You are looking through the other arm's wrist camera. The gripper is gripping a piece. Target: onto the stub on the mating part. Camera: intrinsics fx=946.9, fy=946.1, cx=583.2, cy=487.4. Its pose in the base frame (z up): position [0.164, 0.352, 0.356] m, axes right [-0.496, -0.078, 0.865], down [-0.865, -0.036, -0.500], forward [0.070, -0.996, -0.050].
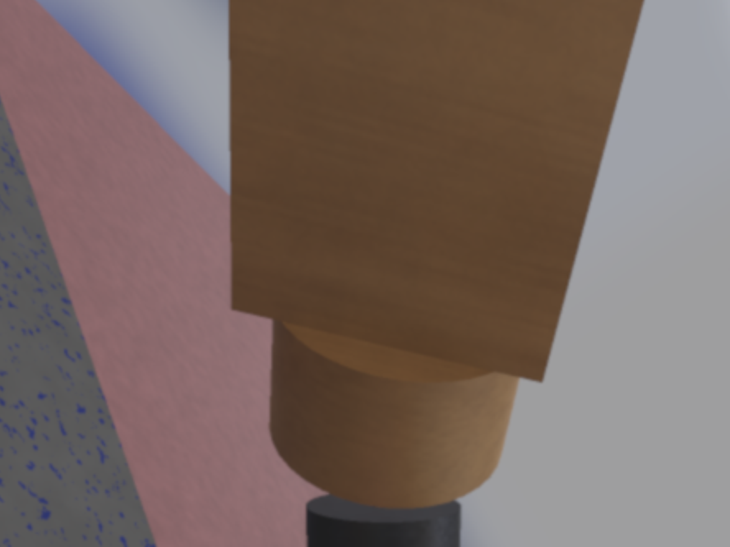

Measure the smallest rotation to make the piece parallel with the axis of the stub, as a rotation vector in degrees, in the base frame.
[13, 14, -25]
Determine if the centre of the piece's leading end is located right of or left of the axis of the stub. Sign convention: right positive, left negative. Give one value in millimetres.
0.5
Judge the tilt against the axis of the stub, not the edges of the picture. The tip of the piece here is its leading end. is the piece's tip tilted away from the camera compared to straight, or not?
yes
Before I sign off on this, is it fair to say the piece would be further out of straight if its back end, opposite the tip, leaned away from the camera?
No
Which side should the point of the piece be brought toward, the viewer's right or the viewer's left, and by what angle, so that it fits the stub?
The viewer's right, 5°
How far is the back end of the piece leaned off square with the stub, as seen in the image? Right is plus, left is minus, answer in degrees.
5°
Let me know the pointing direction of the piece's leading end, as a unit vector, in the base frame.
[-0.47, -0.64, -0.60]
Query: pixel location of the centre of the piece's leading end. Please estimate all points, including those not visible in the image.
(389, 430)
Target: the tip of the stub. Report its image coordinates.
(385, 504)
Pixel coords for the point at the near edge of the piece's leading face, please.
(381, 508)
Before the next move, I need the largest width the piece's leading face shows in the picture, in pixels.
233 px
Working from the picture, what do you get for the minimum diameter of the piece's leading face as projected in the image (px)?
144 px
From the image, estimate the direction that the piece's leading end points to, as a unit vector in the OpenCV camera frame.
[-0.24, 0.73, 0.64]
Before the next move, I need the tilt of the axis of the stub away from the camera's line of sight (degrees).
78°
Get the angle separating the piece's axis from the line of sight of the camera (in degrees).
51°
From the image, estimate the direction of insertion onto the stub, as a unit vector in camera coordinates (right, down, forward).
[-0.05, 0.98, 0.19]
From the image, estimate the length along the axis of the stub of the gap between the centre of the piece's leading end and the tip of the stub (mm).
11.0 mm
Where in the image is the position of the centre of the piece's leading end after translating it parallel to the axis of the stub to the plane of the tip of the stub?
(388, 505)
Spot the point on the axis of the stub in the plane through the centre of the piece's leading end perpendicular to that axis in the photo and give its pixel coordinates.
(386, 430)
